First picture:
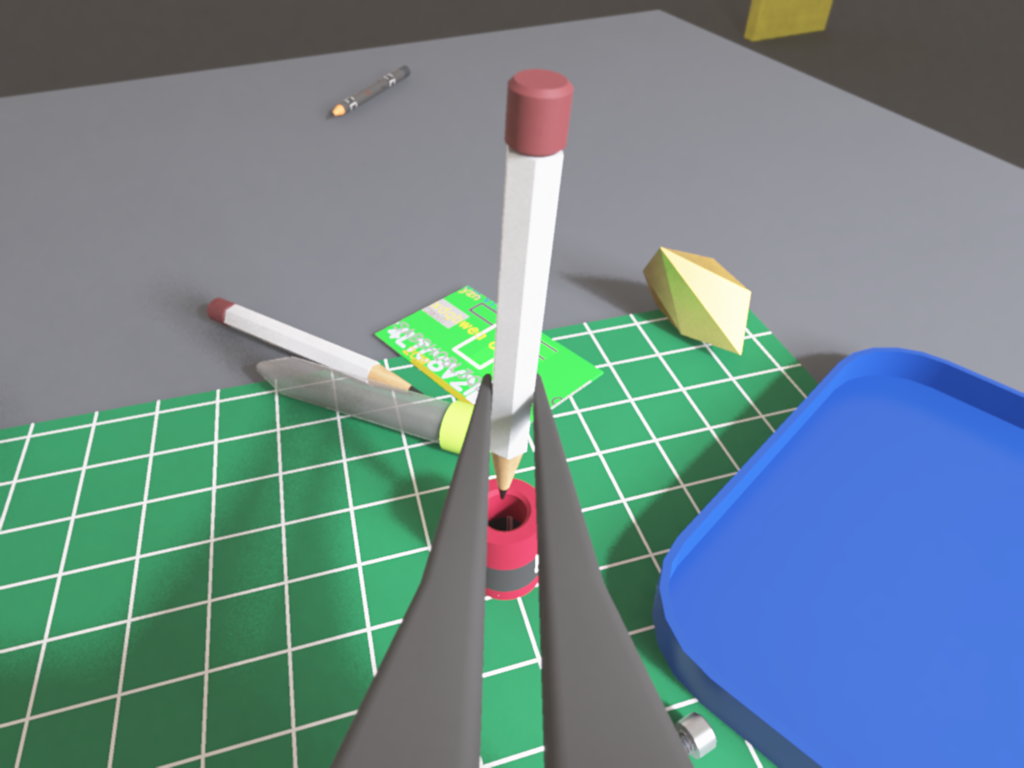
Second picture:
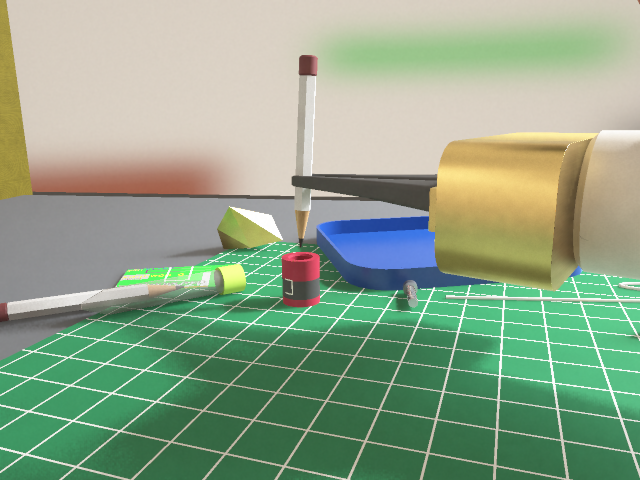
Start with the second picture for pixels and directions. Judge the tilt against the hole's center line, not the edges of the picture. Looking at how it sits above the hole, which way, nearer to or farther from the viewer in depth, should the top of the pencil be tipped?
Toward the viewer
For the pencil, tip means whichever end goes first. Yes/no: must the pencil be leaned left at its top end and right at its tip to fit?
yes
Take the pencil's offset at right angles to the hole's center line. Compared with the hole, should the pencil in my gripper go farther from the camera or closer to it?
It should go farther from the camera.
